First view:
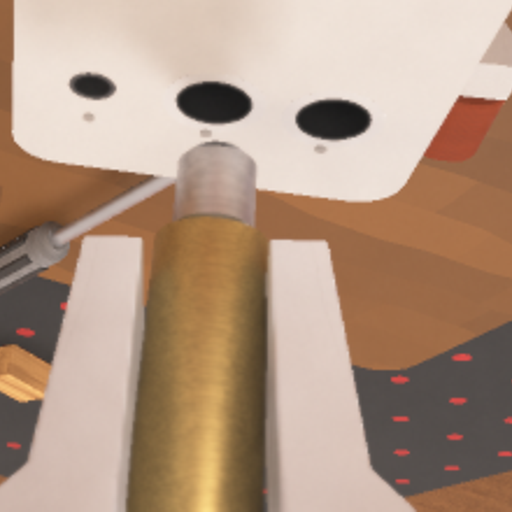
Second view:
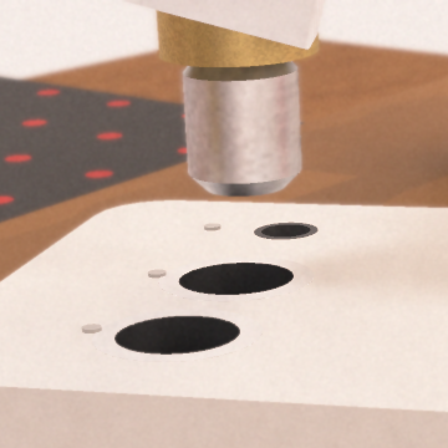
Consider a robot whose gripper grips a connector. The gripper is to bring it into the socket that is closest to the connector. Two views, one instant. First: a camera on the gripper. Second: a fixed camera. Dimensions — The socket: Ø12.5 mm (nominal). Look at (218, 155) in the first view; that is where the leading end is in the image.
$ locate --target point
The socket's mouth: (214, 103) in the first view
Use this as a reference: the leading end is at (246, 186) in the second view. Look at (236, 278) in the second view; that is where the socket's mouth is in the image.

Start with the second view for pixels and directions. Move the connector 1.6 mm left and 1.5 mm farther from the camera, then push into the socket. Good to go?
Yes. It's already straight, so go ahead.
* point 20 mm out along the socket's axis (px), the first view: (205, 220)
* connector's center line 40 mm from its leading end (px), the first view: (197, 450)
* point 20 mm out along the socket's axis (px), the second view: (226, 92)
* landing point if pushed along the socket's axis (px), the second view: (250, 281)
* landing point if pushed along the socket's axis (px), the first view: (222, 97)
